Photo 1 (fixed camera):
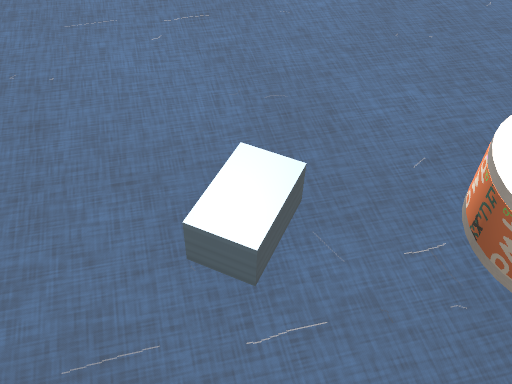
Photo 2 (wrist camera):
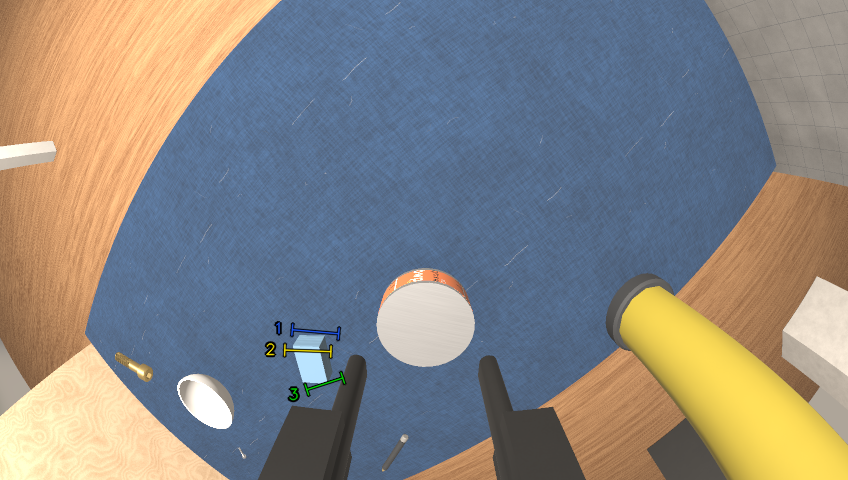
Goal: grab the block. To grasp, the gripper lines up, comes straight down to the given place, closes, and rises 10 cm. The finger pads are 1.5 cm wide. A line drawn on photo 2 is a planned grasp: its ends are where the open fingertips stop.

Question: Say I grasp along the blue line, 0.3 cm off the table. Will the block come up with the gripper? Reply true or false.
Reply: false
